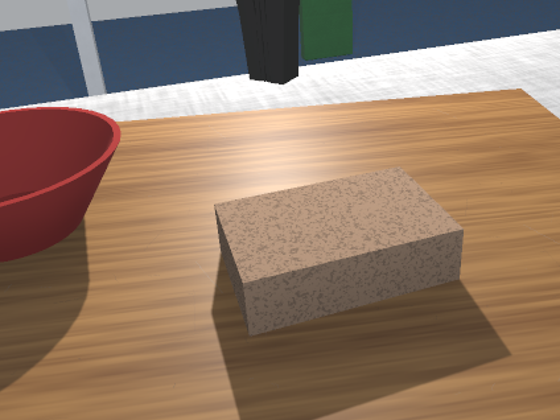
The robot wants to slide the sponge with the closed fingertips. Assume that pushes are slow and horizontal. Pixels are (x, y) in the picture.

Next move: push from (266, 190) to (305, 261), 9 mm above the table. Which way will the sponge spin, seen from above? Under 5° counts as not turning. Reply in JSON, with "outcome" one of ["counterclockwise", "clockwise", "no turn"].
{"outcome": "counterclockwise"}
